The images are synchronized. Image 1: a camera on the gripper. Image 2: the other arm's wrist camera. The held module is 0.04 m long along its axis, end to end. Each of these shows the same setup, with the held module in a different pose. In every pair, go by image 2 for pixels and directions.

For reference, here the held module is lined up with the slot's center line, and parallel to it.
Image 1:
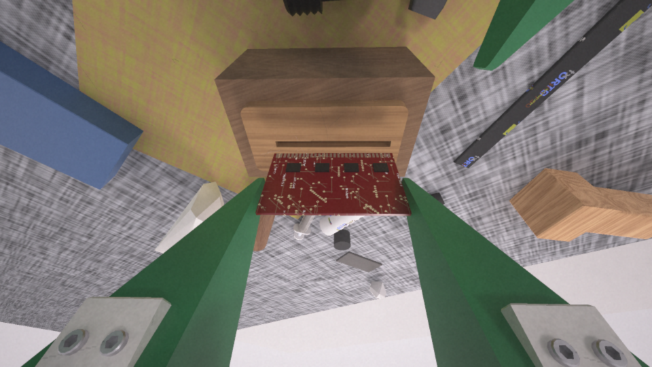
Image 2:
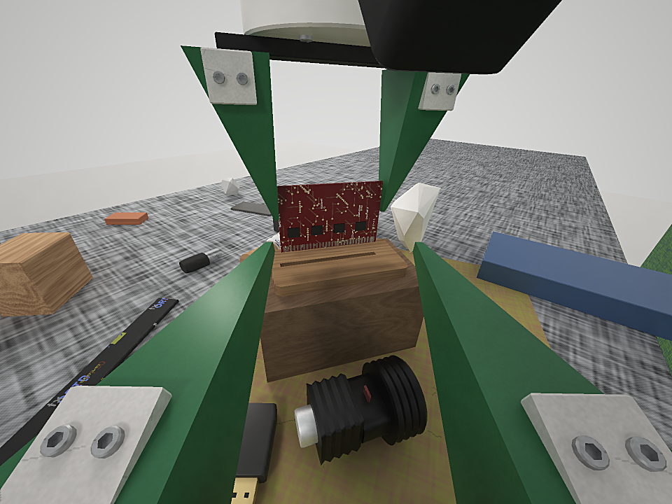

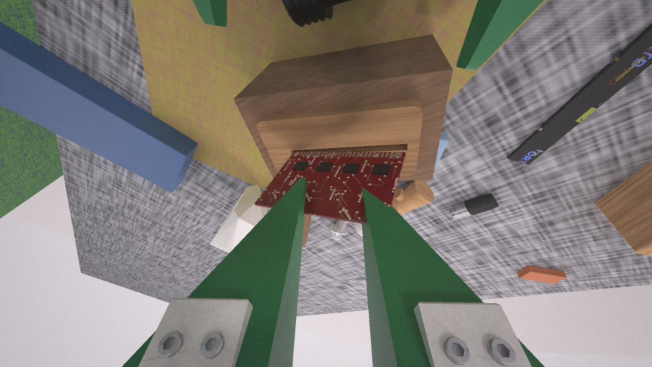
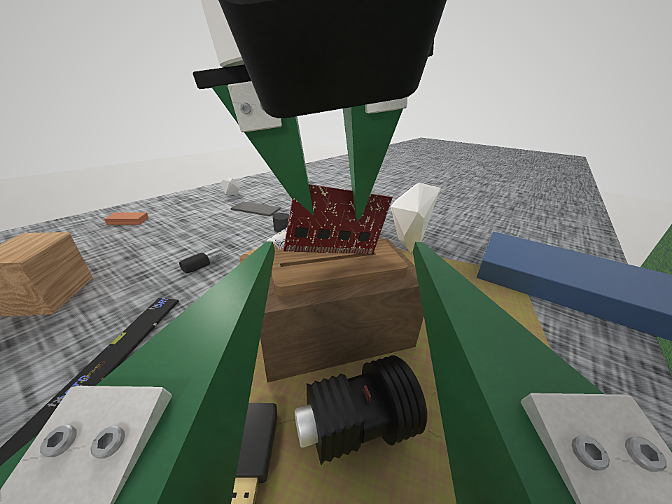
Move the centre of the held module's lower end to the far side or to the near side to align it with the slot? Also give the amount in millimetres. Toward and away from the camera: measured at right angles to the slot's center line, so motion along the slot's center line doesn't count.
Far side, 3.3 mm
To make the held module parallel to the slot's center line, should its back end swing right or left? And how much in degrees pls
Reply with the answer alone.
Left, 12 deg
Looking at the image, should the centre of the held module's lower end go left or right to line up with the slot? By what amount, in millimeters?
Left, 0.9 mm
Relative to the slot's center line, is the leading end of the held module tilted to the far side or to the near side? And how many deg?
Near side, 4 deg
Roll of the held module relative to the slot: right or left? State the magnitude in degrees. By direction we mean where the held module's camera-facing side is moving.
Right, 6 deg
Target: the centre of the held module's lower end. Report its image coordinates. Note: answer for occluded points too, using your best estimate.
[331, 252]
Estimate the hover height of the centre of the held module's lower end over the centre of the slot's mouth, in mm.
6.9 mm

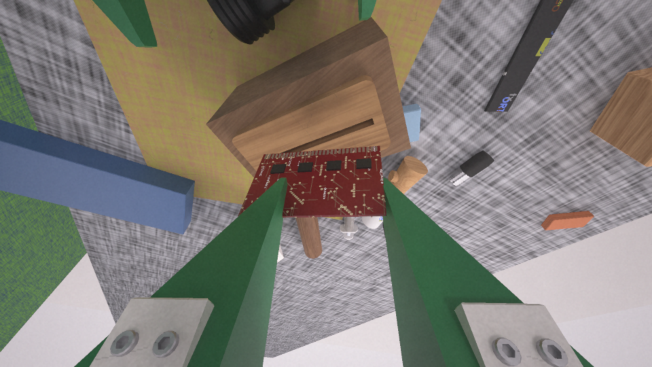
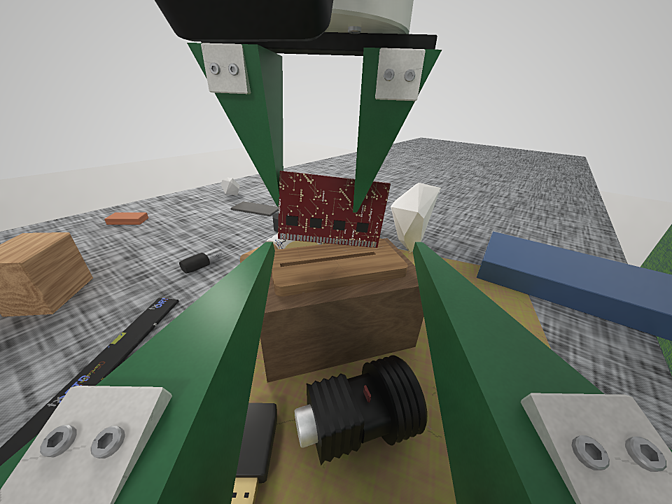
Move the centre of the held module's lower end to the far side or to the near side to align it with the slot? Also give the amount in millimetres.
Far side, 2.4 mm
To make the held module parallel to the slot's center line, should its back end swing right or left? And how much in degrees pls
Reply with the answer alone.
Left, 5 deg
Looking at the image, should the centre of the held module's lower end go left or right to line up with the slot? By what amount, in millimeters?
Right, 1.2 mm
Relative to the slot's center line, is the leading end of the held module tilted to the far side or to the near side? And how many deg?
Near side, 4 deg
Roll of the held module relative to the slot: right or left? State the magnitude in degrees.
Left, 14 deg
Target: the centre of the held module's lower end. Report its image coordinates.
[328, 243]
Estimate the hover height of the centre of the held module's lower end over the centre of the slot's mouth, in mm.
13.0 mm

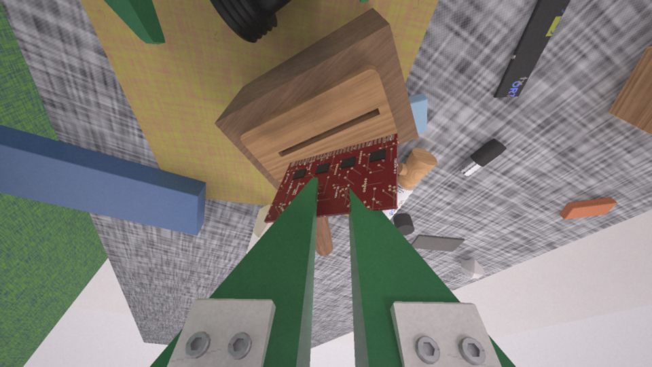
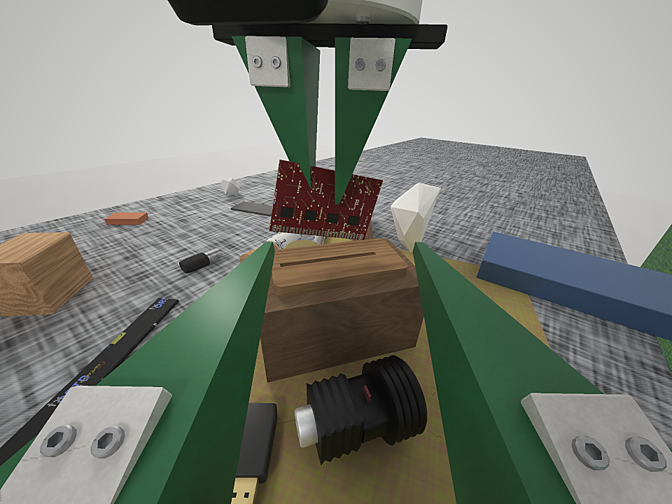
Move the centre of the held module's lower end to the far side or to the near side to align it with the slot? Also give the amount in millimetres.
Near side, 0.7 mm
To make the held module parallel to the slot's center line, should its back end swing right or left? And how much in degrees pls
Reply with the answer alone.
Left, 12 deg
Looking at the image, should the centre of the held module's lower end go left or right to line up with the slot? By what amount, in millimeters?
Right, 6.8 mm
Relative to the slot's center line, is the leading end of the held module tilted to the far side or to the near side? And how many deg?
Near side, 4 deg
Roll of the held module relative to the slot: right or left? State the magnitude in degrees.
Right, 1 deg
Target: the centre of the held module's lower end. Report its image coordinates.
[319, 235]
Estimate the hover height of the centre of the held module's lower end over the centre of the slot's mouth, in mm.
16.5 mm

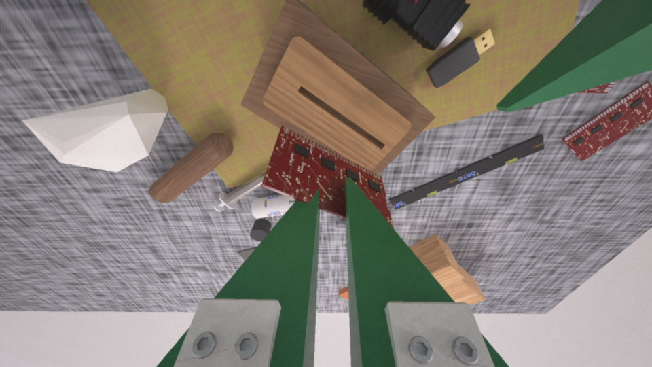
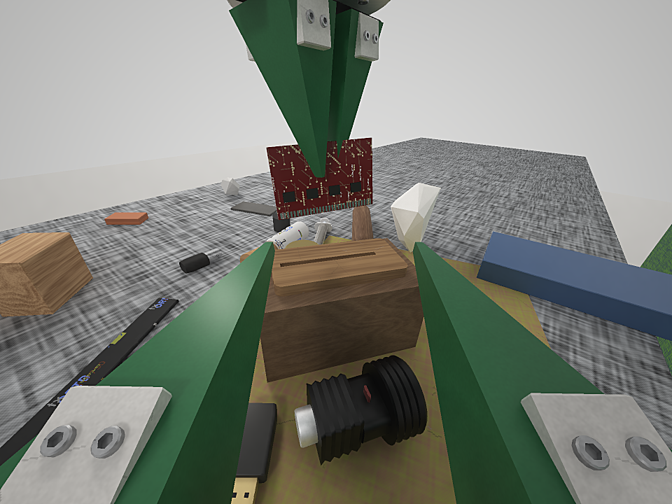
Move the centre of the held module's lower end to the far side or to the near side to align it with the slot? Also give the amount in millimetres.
Near side, 9.3 mm
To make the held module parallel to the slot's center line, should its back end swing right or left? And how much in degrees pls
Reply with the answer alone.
Right, 6 deg
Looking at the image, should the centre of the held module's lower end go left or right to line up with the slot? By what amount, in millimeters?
Right, 2.2 mm
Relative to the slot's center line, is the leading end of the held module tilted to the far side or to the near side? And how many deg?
Near side, 5 deg
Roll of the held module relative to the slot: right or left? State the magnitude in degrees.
Right, 3 deg
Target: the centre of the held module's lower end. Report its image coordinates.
[327, 211]
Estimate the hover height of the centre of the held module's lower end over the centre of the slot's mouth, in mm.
29.2 mm

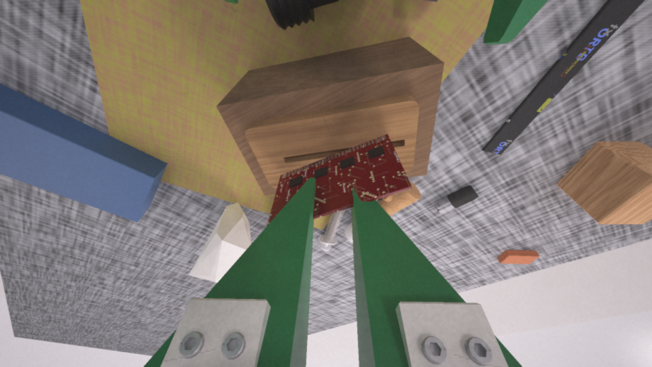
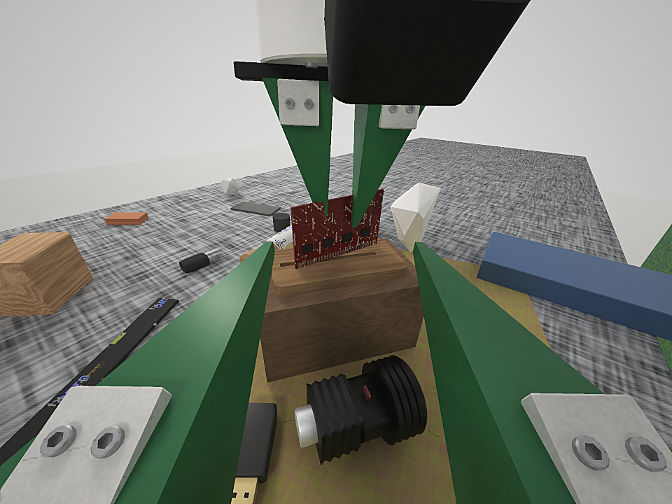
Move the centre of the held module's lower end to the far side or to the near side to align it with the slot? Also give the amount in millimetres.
Near side, 3.1 mm
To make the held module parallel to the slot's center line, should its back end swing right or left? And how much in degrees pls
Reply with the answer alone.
0 deg
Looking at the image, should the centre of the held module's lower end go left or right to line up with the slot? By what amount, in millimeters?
Left, 5.7 mm
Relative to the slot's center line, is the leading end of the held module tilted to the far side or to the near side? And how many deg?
Far side, 4 deg
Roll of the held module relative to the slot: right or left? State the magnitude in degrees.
Right, 14 deg
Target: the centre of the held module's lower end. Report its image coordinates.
[338, 255]
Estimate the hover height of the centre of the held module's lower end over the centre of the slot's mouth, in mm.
1.3 mm
